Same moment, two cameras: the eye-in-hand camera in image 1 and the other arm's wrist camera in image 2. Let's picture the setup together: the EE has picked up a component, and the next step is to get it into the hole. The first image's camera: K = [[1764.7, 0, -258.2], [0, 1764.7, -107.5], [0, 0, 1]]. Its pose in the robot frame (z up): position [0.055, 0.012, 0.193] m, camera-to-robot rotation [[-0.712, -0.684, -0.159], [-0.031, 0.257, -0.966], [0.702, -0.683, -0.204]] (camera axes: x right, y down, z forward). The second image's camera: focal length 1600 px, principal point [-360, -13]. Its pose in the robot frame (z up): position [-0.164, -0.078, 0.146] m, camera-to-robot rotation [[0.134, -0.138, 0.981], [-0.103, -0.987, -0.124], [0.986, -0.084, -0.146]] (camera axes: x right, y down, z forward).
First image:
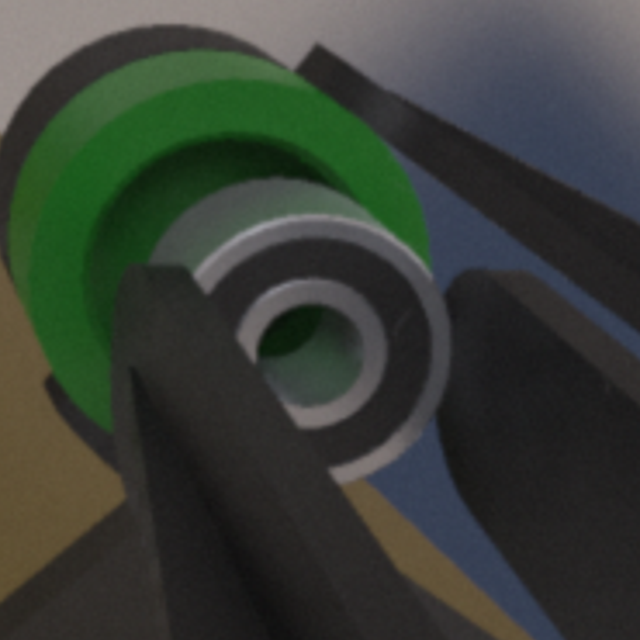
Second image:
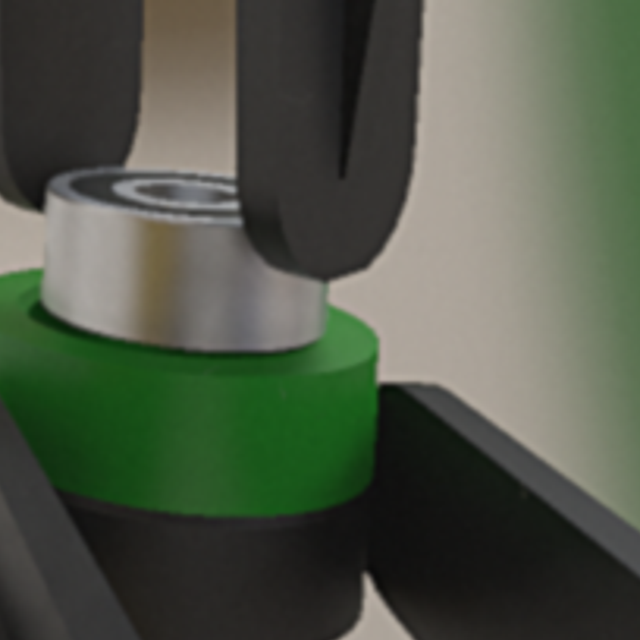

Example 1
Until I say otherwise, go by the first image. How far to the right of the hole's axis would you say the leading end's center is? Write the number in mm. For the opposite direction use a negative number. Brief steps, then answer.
Leading end at [271, 309], hole at [229, 275]
Gap along the axis ≈ 1.6 mm
Pushed straight in, it lands at [266, 302]
Its miss has a component of 37.8 px to the right
Scale that way ≈ 11.52 px/mm
Offset = 37.8 / 11.52 = 3.3 mm
Answer: 3.3

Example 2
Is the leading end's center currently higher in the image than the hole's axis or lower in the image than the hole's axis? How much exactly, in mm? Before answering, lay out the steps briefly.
Leading end at [271, 309], hole at [229, 275]
Gap along the axis ≈ 1.6 mm
Pushed straight in, it lands at [266, 302]
Its miss has a component of 27.6 px toward the bottom of the picture
Scale that way ≈ 11.11 px/mm
Offset = 27.6 / 11.11 = 2.5 mm
Answer: lower, 2.5 mm

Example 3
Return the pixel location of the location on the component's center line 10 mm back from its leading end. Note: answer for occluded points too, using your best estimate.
[309, 354]

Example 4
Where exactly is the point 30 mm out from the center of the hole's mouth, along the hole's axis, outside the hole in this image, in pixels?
[350, 423]

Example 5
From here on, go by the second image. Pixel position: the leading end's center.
[180, 309]

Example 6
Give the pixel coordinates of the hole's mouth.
[164, 314]

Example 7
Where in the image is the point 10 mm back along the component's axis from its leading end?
[186, 194]

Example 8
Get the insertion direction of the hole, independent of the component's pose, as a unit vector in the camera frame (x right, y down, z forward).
[-0.02, 1.00, 0.08]

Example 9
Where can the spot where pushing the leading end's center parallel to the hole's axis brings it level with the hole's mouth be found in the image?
[179, 327]

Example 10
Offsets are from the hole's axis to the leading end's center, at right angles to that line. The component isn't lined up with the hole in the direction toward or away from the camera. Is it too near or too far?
Too near
